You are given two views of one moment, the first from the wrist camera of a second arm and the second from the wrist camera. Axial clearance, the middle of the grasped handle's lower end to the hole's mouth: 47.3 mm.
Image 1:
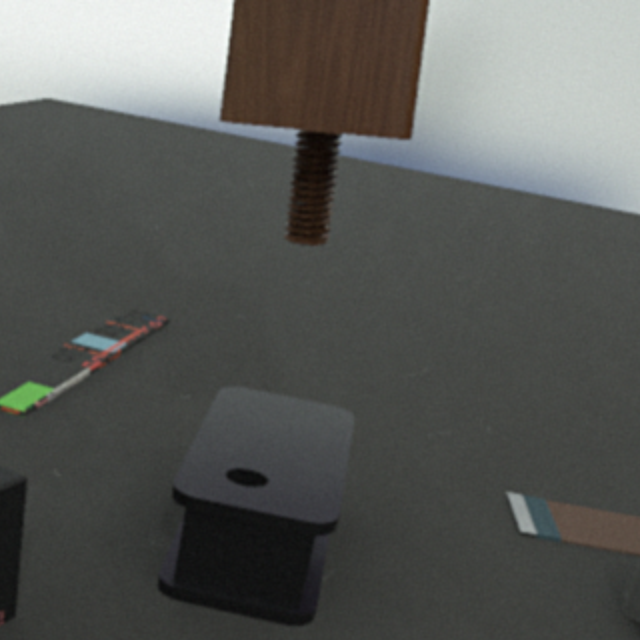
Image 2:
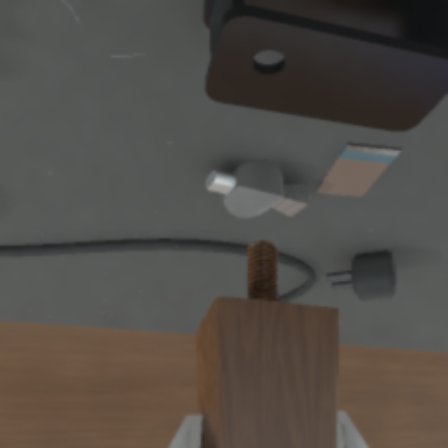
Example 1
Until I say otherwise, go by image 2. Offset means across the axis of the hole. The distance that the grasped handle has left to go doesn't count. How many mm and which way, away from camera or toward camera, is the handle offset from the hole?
1.5 mm away from the camera.
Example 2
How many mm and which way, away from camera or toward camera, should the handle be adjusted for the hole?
1.5 mm toward the camera.
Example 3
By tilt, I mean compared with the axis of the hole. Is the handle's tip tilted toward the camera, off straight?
No.
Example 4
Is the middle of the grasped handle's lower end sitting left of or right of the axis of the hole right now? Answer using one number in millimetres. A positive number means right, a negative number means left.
-3.1
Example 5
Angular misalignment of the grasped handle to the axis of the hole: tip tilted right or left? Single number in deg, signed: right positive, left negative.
1
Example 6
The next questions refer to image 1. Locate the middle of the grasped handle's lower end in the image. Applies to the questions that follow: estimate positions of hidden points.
[306, 240]
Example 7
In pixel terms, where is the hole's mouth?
[247, 477]
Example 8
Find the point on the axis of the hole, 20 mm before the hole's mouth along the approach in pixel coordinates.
[265, 381]
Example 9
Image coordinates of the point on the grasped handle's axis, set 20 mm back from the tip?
[321, 117]
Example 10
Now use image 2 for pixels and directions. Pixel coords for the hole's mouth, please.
[269, 62]
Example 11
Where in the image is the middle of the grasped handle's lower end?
[262, 247]
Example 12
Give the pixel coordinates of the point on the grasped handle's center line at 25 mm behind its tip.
[263, 341]
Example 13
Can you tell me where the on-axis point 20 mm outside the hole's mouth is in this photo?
[271, 139]
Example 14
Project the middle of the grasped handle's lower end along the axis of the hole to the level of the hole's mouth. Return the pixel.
[257, 67]
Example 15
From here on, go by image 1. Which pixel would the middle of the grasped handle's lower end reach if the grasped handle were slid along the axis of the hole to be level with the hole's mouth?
[257, 485]
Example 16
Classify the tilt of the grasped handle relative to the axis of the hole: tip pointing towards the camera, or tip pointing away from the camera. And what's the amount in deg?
2° away
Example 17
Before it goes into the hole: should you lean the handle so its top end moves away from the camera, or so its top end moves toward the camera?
away
